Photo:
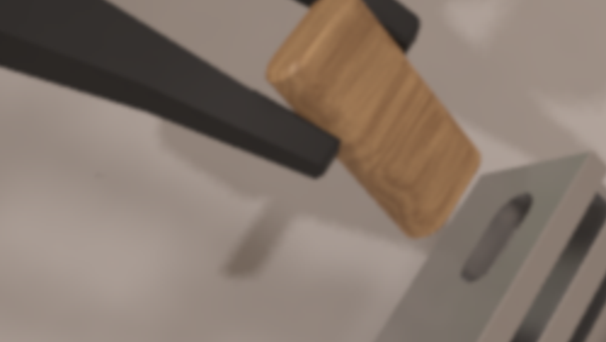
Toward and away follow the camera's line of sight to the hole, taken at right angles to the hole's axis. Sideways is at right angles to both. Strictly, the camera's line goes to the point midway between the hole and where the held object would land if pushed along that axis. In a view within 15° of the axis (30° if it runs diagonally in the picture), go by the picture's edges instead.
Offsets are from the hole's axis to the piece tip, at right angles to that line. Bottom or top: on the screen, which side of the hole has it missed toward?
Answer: bottom
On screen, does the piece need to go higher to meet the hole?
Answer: Yes
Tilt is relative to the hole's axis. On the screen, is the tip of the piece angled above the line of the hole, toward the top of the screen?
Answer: No
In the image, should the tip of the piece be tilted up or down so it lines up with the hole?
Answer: up
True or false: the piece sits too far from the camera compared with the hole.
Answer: False
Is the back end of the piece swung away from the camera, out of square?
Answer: No
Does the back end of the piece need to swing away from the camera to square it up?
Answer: Yes
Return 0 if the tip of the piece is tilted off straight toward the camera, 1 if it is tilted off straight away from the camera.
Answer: 1
